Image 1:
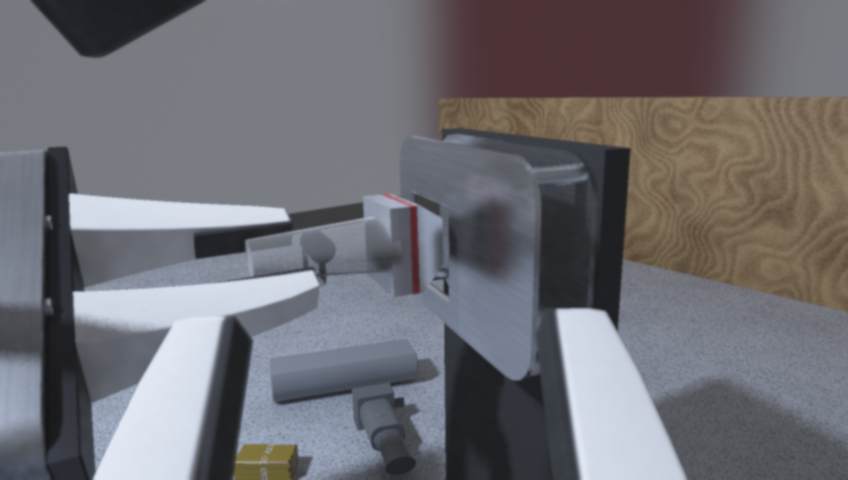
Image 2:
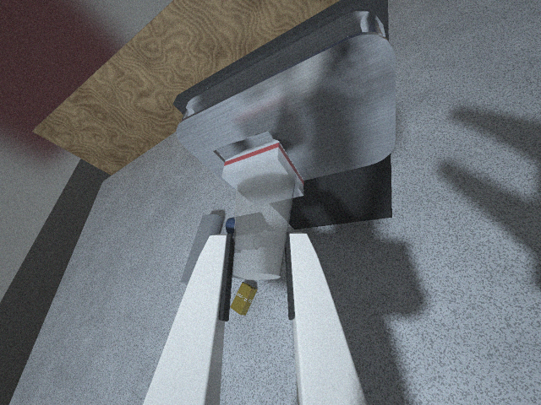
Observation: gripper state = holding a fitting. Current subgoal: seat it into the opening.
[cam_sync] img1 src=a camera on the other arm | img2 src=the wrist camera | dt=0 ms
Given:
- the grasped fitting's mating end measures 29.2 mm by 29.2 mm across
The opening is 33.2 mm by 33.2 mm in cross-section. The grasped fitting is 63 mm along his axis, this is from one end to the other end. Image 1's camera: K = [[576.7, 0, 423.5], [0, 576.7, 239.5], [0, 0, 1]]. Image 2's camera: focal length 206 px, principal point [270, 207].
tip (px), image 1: [433, 237]
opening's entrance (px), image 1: [429, 243]
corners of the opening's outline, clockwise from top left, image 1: [412, 193], [447, 208], [448, 299], [414, 273]
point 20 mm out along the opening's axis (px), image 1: [378, 250]
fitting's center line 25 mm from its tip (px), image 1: [365, 245]
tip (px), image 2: [267, 154]
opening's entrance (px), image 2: [255, 162]
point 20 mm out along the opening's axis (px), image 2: [251, 190]
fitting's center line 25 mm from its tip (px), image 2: [263, 193]
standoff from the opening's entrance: 2.8 mm
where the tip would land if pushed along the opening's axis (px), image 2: [268, 150]
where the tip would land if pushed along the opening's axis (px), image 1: [440, 236]
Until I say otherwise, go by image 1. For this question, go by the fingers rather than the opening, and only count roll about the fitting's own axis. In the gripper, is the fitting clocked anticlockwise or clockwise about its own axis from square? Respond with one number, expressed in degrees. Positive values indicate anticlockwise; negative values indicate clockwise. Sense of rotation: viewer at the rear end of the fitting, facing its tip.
28
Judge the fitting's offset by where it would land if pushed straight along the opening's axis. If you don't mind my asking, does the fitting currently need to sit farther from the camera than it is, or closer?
farther
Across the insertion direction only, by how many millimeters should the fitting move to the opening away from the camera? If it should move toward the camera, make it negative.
+12.0 mm
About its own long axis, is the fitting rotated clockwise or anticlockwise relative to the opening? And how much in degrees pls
1° anticlockwise
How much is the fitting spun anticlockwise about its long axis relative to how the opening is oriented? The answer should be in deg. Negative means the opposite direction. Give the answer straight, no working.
1
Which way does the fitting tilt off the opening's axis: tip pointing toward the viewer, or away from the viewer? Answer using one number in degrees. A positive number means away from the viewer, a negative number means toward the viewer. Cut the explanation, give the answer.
0
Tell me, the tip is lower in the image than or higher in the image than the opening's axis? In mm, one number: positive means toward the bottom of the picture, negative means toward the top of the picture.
-2.2
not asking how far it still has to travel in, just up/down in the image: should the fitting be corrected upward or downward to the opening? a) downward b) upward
a
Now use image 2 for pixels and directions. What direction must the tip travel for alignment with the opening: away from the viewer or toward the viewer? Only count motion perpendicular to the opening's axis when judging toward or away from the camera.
away
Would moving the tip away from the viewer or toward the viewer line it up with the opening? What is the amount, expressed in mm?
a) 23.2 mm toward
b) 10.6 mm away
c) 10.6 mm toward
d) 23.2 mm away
b
